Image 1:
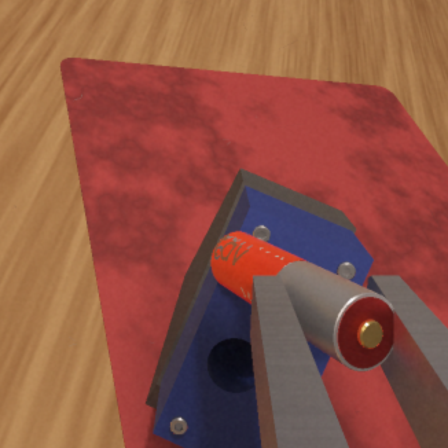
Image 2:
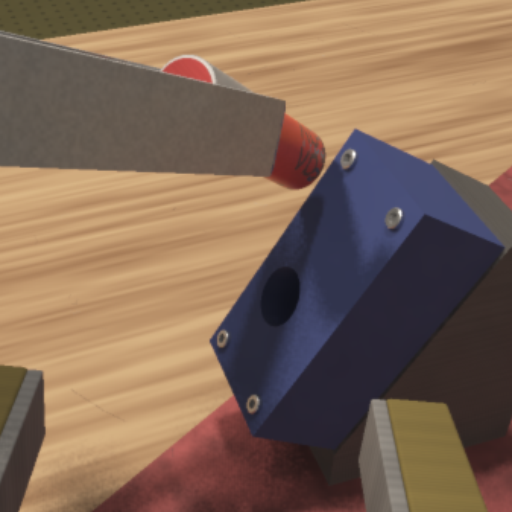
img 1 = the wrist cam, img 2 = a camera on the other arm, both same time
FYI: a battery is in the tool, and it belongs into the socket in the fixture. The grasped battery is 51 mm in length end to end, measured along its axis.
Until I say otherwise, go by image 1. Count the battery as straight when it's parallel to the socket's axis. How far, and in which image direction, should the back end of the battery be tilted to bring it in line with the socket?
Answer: 26° to the left
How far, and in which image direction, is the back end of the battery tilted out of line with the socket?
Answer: 26° to the right
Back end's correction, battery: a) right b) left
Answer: b
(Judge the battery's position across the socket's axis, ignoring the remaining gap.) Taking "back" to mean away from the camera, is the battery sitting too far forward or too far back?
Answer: too far forward
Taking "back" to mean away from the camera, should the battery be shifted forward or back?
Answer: back
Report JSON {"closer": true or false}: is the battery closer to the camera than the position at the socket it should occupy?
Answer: {"closer": true}
